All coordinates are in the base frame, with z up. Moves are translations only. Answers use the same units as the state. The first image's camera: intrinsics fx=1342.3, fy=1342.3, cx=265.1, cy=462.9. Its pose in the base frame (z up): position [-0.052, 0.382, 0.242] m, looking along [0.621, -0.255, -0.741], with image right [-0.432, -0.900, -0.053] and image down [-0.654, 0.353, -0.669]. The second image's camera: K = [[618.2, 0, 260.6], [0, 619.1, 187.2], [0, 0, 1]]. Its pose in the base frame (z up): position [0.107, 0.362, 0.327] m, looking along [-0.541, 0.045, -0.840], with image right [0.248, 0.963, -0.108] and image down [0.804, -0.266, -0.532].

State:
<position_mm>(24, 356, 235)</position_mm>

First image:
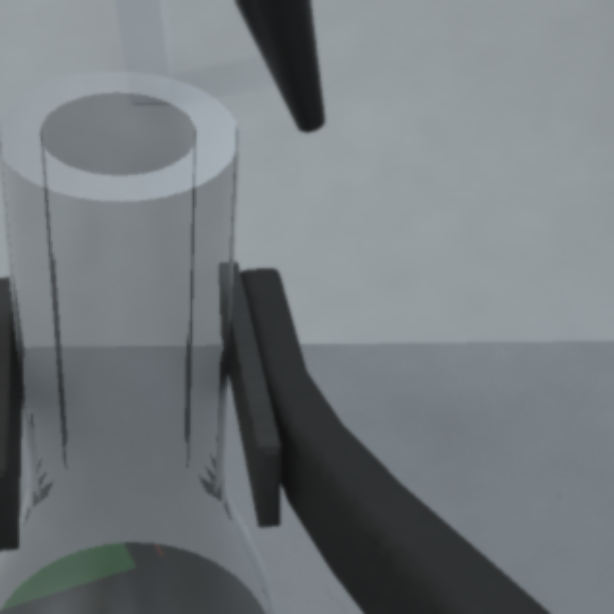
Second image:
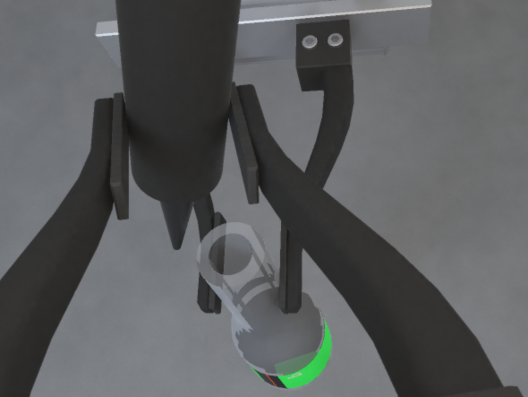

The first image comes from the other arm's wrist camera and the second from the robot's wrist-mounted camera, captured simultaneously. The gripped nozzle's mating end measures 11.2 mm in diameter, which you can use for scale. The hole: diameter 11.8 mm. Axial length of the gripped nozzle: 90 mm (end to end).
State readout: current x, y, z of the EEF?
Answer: (24, 356, 235)
